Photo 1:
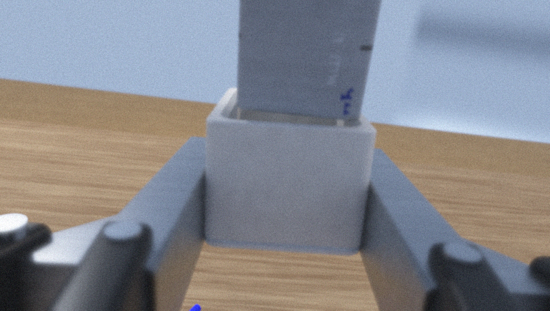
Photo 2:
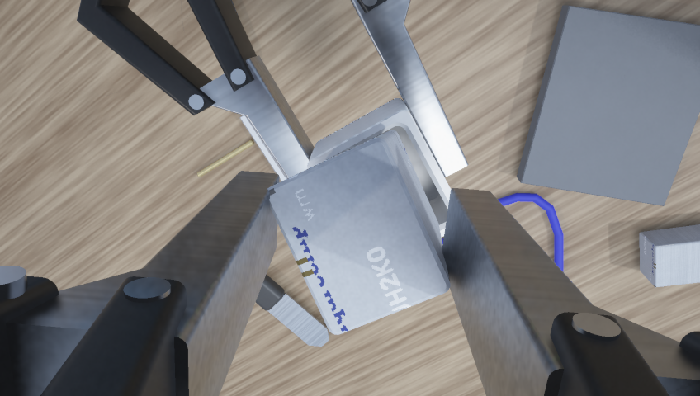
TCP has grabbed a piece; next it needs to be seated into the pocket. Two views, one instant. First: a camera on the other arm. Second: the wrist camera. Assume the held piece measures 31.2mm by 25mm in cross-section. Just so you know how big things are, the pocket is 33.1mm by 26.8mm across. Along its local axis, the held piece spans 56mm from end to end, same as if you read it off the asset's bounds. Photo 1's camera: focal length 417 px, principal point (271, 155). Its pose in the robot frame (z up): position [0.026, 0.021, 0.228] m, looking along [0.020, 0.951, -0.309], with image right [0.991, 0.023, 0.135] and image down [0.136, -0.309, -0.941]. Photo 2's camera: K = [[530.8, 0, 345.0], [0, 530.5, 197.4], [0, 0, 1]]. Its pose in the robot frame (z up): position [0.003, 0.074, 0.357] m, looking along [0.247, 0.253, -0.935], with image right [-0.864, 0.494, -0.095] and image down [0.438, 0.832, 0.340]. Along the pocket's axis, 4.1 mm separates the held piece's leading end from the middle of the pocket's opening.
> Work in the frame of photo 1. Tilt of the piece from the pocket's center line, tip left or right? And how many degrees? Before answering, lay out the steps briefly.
Tip at (300, 90)
10 mm back along its center line: (304, 46)
If it were straight, that would be at (303, 45)
The difference has a component of 1.0 px right
At about 4.53 px/mm, that's 1.0 / 4.53 = 0.2 mm
Its tail end leans asin(0.2 / 10) = 1° that way, so its tip points left
Answer: 1 degree left
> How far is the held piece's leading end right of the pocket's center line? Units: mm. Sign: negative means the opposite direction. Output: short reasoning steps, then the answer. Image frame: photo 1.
Tip at (300, 90), pocket at (289, 105)
Gap along the axis ≈ 4.1 mm
Pushed straight in, it lands at (298, 107)
Its miss has a component of 9.2 px right
Scale that way ≈ 4.24 px/mm
Offset = 9.2 / 4.24 = 2.2 mm
Answer: 2.2
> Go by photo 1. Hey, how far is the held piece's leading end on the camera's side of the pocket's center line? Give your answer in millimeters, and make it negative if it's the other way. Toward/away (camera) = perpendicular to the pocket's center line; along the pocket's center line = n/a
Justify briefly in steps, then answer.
Photo 1: tip at (300, 90), pocket at (289, 105)
Photo 2: tip at (378, 195), pocket at (387, 194)
Let g be the gap along the axis, d the offset away from photo 1's camera, and s the offset to the right in photo 1
s ≈ 2.2 mm
In photo 1 it looks 3.6 mm out along the axis: 0.98 g + 0.2 d = 3.6
In photo 2 it looks 0.1 mm out along the axis: 0.3 g + 0.91 d + 0.29 s = 0.1
Solving: g = 4.1 mm, d = -1.9 mm
Answer: 1.9
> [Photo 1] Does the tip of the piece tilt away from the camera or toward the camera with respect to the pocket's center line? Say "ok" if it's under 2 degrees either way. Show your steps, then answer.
If it were straight, the piece would be seen about 81° from end-on
It's seen about 70° from end-on
Its tail end leans 81 - 70 = 11° toward the camera, so its tip points away from the camera
Answer: Away
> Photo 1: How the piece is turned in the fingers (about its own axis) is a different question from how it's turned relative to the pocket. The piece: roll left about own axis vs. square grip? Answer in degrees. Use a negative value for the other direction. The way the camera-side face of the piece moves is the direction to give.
-30
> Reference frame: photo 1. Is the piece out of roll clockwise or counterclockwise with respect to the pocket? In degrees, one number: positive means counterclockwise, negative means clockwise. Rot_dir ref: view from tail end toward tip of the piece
-4
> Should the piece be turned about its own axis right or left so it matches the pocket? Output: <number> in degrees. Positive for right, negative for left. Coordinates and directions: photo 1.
4
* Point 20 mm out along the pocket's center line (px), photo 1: (296, 17)
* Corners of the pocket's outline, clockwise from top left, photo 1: (240, 90), (337, 96), (358, 126), (224, 117)
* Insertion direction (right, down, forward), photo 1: [-0.06, 0.95, 0.32]
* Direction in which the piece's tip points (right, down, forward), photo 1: [-0.07, 0.87, 0.48]
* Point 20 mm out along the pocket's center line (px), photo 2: (390, 216)
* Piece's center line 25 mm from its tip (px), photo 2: (370, 211)
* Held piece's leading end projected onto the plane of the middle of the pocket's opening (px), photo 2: (378, 191)
